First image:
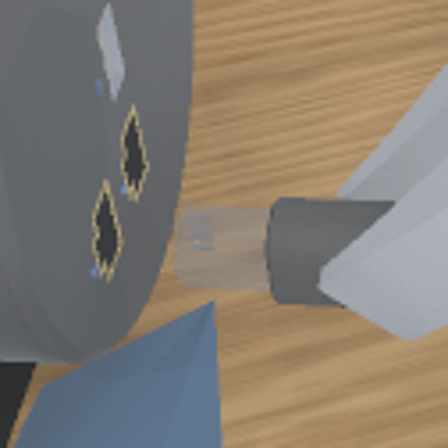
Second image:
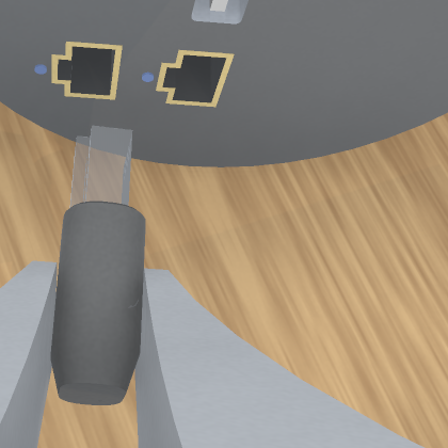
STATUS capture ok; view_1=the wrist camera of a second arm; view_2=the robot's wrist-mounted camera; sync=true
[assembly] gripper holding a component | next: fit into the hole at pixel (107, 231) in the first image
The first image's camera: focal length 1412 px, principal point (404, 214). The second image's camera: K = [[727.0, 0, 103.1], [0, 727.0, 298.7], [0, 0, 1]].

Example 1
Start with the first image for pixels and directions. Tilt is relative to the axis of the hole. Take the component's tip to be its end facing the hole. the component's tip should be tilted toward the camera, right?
yes
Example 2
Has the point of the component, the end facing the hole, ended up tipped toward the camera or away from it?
Away from it
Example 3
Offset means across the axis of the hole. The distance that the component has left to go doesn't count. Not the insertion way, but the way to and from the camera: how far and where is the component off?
7 mm too far from the camera
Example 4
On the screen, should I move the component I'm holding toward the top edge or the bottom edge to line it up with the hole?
top
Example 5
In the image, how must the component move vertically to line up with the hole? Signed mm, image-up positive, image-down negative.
+2 mm
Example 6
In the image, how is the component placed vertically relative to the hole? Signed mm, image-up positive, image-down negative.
-2 mm
